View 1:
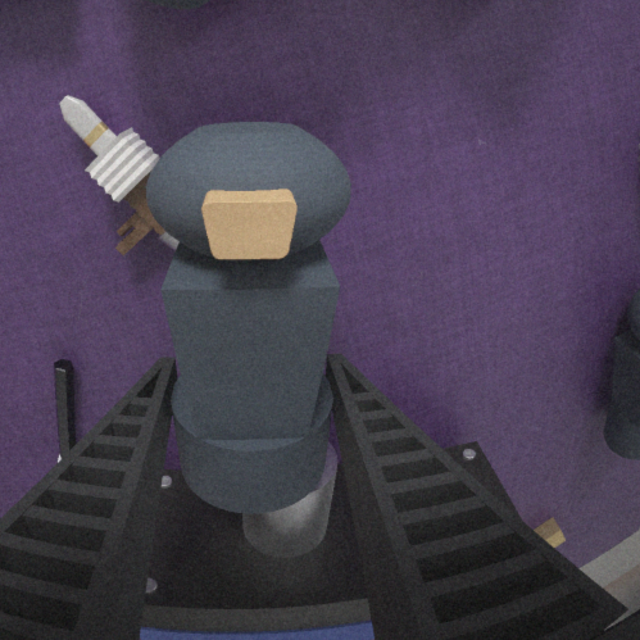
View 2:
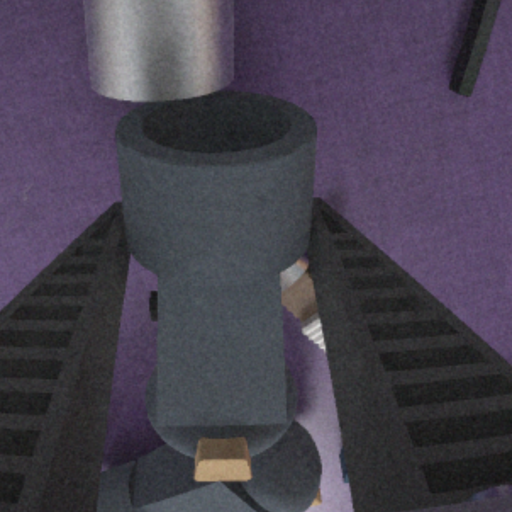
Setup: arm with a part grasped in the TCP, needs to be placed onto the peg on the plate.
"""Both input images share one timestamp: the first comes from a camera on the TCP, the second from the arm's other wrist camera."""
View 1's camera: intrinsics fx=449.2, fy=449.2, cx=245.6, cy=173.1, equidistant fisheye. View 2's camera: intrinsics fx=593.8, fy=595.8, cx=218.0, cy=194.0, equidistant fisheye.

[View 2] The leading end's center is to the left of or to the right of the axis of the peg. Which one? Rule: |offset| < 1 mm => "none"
Right
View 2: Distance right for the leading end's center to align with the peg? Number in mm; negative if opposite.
-7.8
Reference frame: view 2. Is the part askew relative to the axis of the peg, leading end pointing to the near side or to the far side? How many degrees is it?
Near side, 0.2 degrees
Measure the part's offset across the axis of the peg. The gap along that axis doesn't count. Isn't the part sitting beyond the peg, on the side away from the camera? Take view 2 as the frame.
No
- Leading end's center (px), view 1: (252, 458)
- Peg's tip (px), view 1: (288, 459)
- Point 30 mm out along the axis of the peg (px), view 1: (293, 357)
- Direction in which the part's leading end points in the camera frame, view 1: [0.02, 0.98, 0.21]
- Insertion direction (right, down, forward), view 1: [0.02, 0.98, 0.22]
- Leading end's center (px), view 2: (216, 121)
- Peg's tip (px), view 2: (162, 77)
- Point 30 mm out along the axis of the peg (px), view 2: (172, 244)
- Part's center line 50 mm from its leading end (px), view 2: (220, 366)
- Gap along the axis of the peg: 5.8 mm
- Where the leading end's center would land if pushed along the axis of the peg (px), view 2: (215, 84)
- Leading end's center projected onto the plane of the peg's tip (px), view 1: (253, 475)
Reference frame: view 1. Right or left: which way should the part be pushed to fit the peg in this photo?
It should be pushed to the right.
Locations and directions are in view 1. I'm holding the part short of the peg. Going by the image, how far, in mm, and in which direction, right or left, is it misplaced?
7.8 mm, left
